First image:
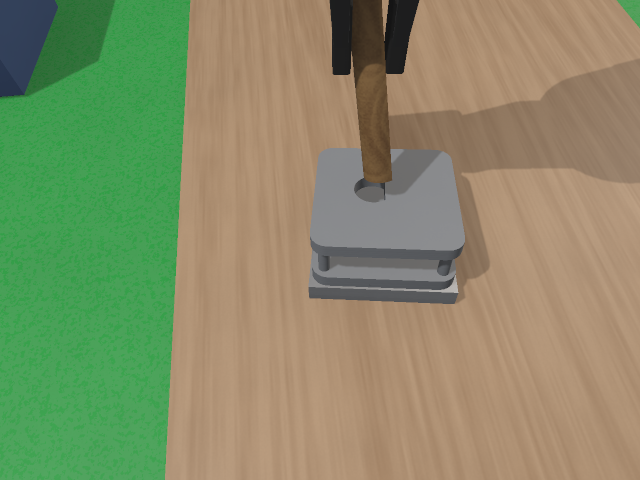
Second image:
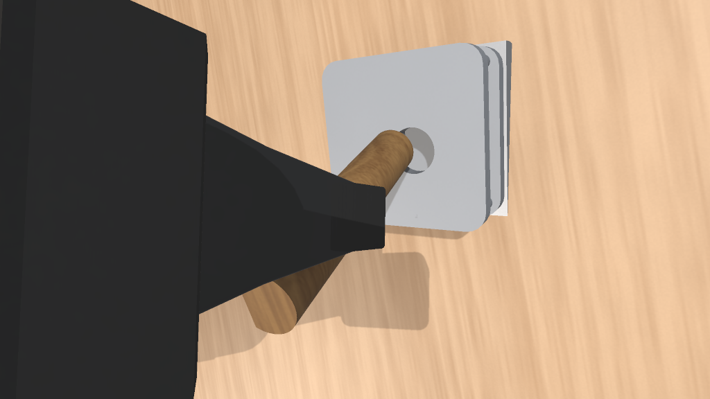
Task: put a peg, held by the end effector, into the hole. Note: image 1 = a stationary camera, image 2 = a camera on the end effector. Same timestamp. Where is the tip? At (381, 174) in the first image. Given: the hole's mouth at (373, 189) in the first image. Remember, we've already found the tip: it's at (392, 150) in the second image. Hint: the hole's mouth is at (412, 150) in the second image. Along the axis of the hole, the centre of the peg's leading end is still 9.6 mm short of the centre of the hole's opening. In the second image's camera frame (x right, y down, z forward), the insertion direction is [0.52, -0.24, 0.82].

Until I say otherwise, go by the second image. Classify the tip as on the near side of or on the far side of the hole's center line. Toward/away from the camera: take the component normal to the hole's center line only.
far side

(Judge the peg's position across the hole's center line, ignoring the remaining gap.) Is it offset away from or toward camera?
Away

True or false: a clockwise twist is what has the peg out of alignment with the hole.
False

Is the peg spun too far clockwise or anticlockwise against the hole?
anticlockwise

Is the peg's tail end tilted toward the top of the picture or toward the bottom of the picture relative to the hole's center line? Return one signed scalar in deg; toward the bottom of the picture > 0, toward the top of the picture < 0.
14.7

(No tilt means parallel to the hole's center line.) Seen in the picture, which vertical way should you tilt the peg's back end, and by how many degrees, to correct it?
Up, 14.7°

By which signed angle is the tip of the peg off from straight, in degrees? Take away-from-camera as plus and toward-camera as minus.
+3.3°
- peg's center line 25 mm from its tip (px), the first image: (376, 116)
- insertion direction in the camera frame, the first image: [0.03, 0.66, 0.75]
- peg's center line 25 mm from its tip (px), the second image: (365, 182)
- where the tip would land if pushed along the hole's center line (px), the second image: (404, 146)
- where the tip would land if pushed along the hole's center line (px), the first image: (379, 191)
